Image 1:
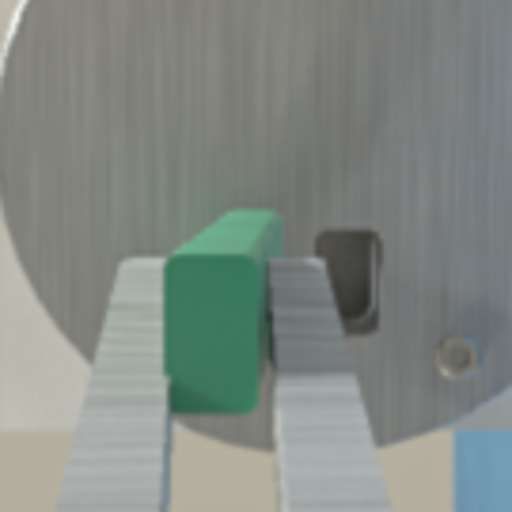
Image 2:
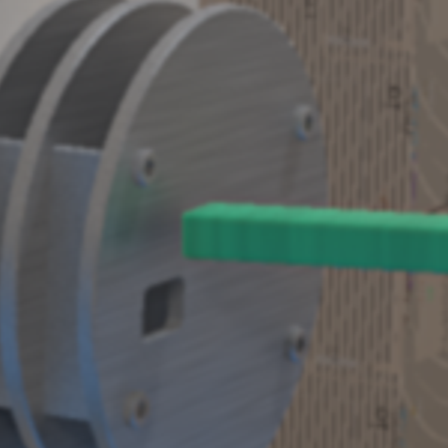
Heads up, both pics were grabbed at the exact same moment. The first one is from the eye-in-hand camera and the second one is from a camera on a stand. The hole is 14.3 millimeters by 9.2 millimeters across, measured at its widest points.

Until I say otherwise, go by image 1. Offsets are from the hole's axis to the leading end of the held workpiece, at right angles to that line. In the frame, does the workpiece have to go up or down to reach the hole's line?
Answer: It has to go down in the frame.
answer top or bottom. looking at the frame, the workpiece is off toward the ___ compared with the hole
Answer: top
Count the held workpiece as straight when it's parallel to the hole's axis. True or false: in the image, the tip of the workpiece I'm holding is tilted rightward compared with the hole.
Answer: True
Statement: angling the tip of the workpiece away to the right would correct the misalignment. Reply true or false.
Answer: false
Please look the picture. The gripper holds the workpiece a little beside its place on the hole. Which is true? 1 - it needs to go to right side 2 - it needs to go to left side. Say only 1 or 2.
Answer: 1
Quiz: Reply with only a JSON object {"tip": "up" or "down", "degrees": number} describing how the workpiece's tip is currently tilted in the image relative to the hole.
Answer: {"tip": "down", "degrees": 2.2}
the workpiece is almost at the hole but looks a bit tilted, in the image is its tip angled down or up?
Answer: its tip is angled down.
